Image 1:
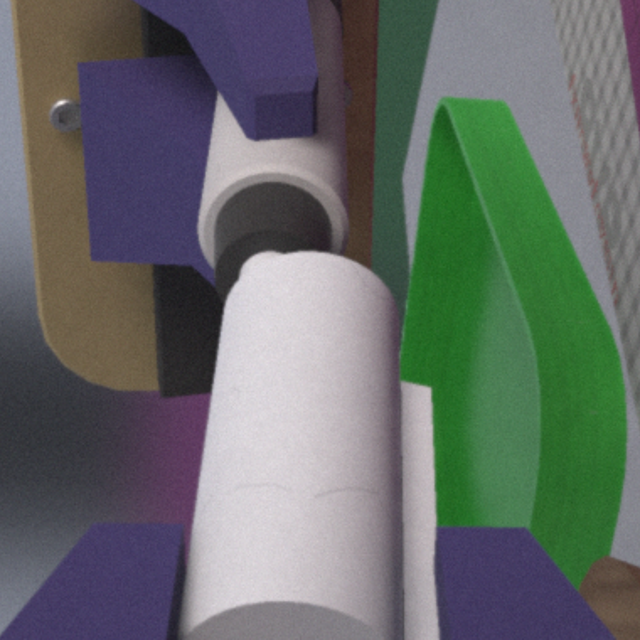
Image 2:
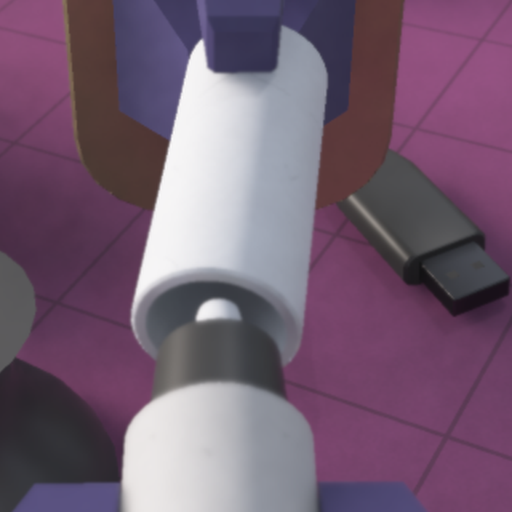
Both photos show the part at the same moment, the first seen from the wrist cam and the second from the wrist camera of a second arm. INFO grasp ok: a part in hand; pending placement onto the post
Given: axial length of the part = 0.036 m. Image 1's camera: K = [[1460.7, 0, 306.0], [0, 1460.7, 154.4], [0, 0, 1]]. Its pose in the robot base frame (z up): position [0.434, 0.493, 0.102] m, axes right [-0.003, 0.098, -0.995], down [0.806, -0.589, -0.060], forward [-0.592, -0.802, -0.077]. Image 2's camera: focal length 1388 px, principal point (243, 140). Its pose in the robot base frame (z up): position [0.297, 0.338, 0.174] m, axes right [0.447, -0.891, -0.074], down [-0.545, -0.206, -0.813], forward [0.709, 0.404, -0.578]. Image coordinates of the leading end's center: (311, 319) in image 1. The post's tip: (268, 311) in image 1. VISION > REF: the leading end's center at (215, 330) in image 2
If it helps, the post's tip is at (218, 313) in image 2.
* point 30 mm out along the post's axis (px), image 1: (254, 551)
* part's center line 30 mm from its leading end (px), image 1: (292, 604)
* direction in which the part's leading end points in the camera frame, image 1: [0.05, -0.55, 0.83]
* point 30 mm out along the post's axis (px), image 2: (218, 100)
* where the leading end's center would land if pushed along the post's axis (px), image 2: (215, 344)
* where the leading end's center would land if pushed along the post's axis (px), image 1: (311, 309)
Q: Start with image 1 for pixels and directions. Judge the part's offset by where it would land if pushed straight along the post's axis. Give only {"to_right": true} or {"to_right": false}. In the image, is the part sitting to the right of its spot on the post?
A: {"to_right": true}
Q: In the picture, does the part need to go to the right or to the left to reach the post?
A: It needs to go to the left.
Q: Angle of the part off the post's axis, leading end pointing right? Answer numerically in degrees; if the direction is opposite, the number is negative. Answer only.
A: 2
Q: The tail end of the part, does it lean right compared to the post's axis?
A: no
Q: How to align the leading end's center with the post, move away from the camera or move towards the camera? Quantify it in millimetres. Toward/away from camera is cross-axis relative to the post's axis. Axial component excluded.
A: away, 0.4 mm
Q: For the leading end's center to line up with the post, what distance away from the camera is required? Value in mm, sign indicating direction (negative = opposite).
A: 0.4
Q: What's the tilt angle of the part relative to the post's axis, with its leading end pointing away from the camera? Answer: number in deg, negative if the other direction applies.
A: -7
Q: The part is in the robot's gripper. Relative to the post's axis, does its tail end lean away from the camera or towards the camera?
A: away
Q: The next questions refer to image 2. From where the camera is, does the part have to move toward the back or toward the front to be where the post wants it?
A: front
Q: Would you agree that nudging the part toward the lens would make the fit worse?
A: No
